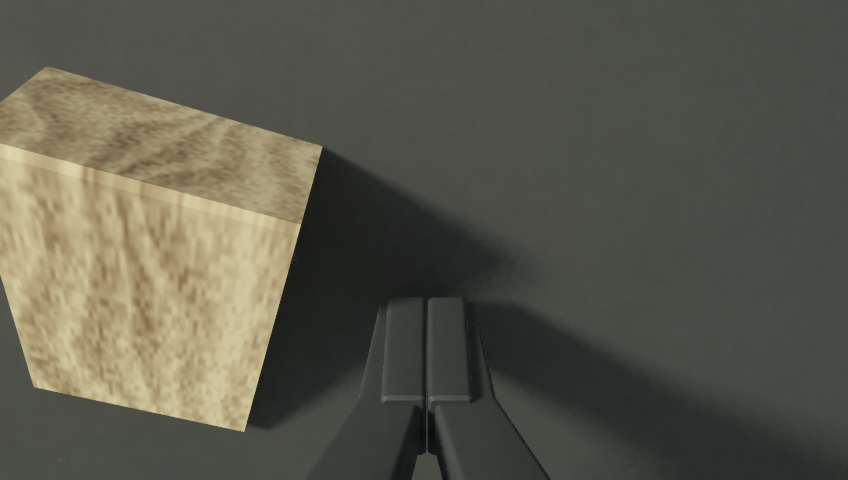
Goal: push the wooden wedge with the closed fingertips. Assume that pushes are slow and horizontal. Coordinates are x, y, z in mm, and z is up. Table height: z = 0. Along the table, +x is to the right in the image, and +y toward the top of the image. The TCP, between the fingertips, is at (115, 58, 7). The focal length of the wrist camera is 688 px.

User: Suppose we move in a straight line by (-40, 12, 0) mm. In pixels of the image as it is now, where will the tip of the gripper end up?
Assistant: (191, 271)

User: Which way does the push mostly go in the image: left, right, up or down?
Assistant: left

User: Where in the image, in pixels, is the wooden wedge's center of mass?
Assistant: (155, 263)

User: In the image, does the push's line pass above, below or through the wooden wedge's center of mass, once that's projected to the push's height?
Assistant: Through it

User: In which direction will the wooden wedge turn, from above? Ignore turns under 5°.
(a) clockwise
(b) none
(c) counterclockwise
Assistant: b
